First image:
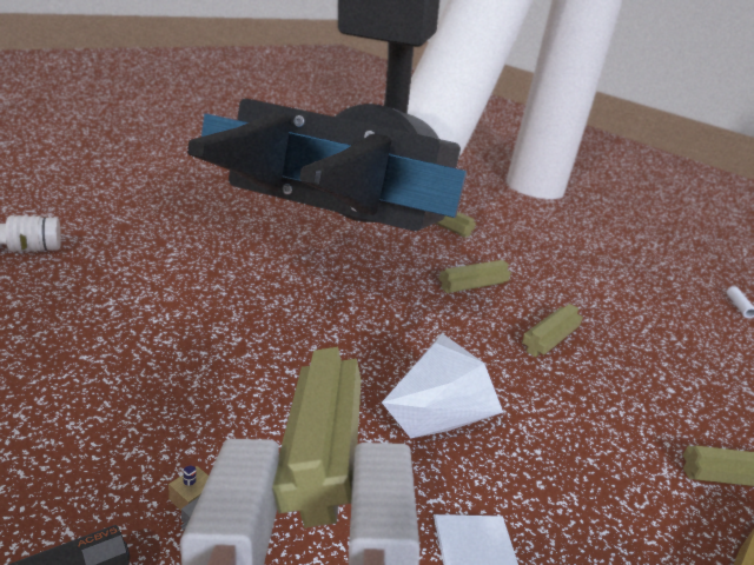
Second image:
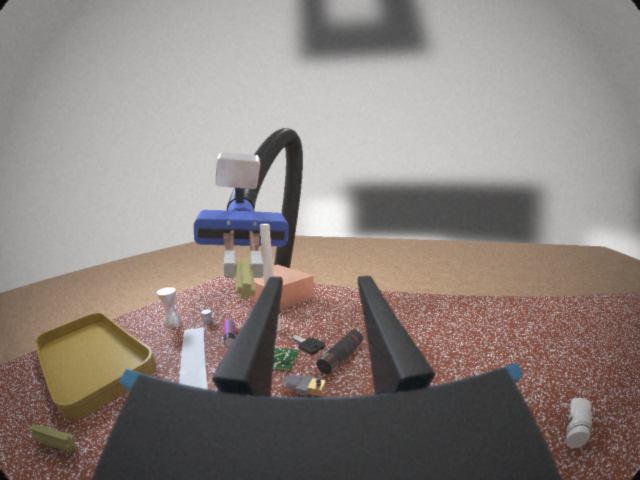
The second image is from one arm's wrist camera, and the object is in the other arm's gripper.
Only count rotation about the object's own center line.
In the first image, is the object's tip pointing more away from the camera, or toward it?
Away

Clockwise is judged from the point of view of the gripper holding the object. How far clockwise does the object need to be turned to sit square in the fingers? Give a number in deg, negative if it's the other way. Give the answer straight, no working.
12

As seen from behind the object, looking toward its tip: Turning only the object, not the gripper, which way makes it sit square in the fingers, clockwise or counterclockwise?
Clockwise
